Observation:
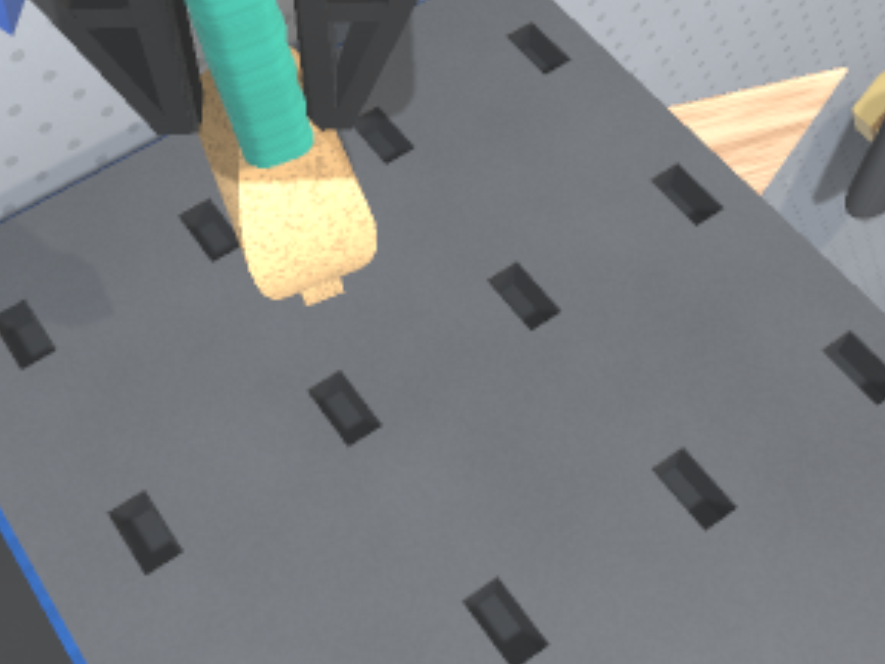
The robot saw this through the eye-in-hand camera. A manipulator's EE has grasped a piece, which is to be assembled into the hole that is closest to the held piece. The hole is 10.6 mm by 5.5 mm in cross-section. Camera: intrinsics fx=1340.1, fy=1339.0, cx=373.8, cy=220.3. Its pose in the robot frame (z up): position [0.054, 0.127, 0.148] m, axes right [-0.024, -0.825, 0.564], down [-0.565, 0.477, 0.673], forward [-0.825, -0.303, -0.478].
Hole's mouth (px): (343, 407)
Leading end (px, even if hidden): (314, 273)
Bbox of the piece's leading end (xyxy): [290, 243, 338, 304]
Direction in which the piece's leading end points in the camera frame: [0.09, 0.46, 0.88]
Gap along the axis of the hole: 0.0282 m
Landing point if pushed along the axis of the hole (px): (326, 378)
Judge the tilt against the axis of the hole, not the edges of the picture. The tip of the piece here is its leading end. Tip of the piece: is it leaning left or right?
Right.
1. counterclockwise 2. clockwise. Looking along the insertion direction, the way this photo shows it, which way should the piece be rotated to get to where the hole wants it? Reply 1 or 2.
1
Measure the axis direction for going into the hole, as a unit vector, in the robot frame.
[-1.00, 0.00, 0.00]
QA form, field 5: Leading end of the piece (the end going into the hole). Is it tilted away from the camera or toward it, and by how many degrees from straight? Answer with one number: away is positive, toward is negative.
6.6°
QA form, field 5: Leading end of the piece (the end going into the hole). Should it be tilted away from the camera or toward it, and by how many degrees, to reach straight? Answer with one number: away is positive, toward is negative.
-6.6°
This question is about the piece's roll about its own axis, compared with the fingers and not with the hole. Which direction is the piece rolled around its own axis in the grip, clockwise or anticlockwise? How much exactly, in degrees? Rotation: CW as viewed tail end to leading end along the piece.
20.2° anticlockwise
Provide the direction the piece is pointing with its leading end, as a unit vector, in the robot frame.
[-0.99, -0.13, -0.06]
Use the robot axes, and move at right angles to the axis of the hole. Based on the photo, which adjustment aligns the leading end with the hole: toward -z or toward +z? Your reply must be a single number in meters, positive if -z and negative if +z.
-0.0052
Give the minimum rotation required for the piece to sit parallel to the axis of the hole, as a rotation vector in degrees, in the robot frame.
[0, 4, -7]
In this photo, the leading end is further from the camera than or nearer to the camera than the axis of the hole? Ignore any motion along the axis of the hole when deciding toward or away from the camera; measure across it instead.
Further
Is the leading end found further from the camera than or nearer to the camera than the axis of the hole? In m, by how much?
0.0048 m further
